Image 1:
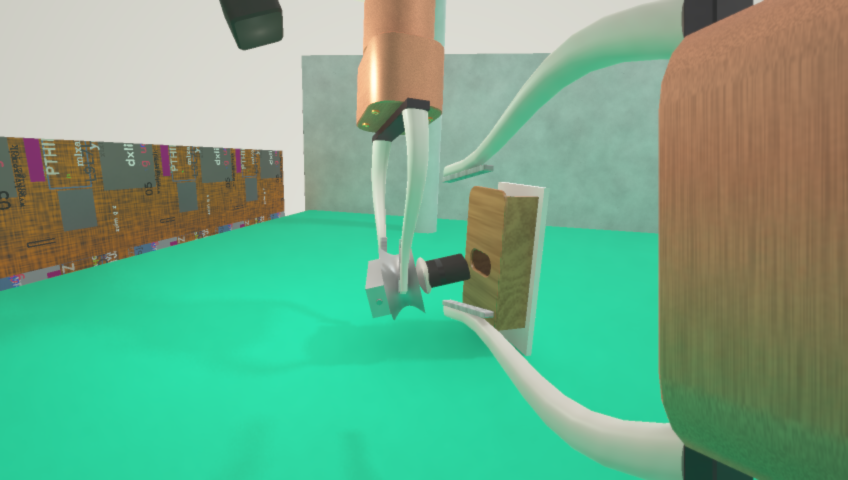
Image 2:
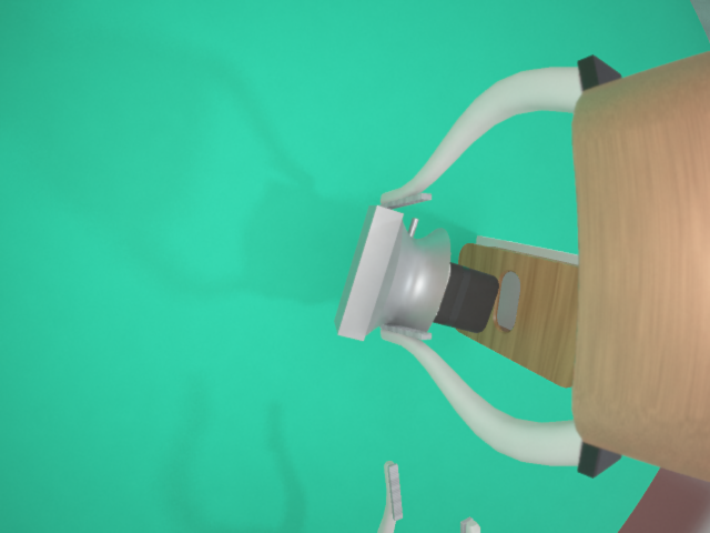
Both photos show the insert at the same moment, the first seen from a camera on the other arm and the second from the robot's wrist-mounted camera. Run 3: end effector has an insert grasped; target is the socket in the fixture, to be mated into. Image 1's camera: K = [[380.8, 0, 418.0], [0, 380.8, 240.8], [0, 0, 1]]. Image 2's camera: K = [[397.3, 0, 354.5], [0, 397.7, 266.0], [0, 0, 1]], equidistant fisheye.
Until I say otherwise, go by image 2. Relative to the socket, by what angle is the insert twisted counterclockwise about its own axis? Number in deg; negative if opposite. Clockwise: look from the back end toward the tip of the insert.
-1
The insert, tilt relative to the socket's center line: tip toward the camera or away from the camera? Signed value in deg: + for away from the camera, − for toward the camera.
-10
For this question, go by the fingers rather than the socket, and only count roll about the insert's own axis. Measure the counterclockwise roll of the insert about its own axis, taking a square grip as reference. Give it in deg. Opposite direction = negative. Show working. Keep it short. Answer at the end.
Across its tip, its midline runs from (477, 331) to (495, 278)
Square in the fingers, that would run from (479, 332) to (493, 277)
So it's rolled about 9° clockwise
=> -9
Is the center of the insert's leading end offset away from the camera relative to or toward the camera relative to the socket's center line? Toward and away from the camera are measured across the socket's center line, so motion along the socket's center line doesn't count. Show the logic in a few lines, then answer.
Image 2: tip at (486, 305), socket at (506, 302)
Image 1: tip at (465, 265), socket at (479, 262)
Let g be the gap along the axis, d the offset away from image 2's camera, and s the offset downward in image 2
s ≈ 1.0 mm
In image 2 it looks 10.0 mm out along the axis: 0.72 g + 0.69 d = 10.0
In image 1 it looks 1.9 mm across the axis (down is positive): 1.0 d = 1.9
Solving: g = 12.1 mm, d = 1.9 mm
=> away
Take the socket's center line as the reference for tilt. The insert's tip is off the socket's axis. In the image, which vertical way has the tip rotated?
Down
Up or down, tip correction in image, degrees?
Up 16°
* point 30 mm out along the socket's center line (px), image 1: (441, 264)
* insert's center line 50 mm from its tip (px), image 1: (397, 281)
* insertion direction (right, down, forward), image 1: [0.95, -0.03, 0.31]
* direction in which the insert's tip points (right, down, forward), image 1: [0.98, -0.22, 0.03]
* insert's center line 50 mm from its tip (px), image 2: (394, 279)
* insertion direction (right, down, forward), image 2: [0.93, 0.01, 0.37]
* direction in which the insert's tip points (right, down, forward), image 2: [0.95, 0.27, 0.17]
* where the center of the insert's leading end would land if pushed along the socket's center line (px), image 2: (503, 304)
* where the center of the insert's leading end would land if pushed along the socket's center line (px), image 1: (480, 265)
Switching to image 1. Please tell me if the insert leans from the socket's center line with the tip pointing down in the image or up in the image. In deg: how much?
up, 10 degrees
